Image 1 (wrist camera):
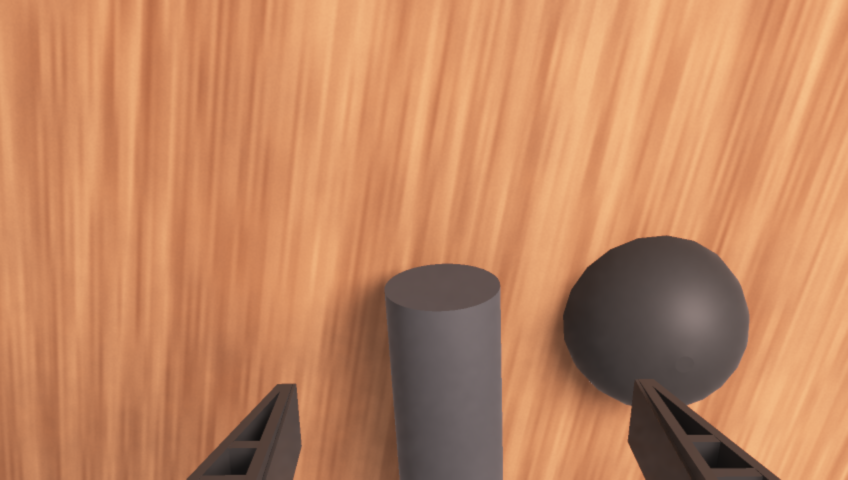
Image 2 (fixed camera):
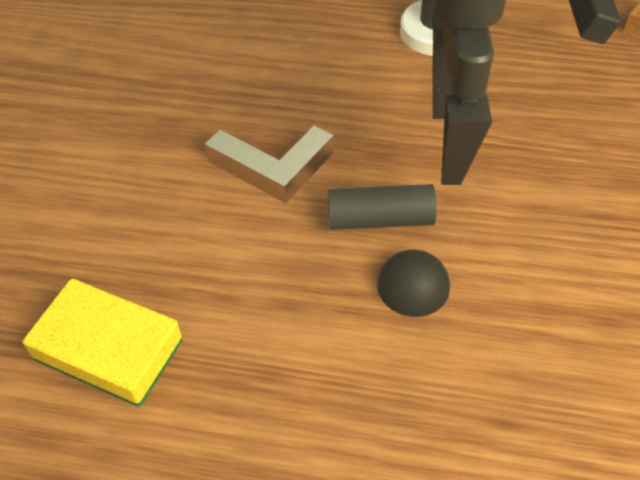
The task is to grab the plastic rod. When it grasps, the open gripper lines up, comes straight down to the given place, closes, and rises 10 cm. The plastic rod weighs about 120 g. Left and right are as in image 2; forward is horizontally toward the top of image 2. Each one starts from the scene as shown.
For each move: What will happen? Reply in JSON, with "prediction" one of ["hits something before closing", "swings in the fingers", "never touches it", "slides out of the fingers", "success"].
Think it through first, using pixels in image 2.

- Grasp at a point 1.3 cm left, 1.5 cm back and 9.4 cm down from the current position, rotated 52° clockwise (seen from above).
Open fingertips: [394, 245] and [452, 207]
Their height above the table: 0.9 cm
Way in: clear.
The fingers overlap it by 3.2 cm from their tips.
They meet a corner or a slope.
That's too steep for friction to hold.
Answer: {"prediction": "slides out of the fingers"}

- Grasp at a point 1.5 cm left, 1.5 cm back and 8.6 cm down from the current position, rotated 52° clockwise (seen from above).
Open fingertips: [393, 240] and [451, 201]
Their height above the table: 1.7 cm
Way in: clear.
The fingers overlap it by 2.4 cm from their tips.
They meet a corner or a slope.
That's too steep for friction to hold.
Answer: {"prediction": "slides out of the fingers"}

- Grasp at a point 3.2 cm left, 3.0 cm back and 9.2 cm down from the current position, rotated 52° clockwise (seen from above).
Open fingertips: [375, 256] and [435, 217]
Their height above the table: 1.1 cm
Way in: a finger hits the plastic rod at [434, 191].
Answer: {"prediction": "hits something before closing"}
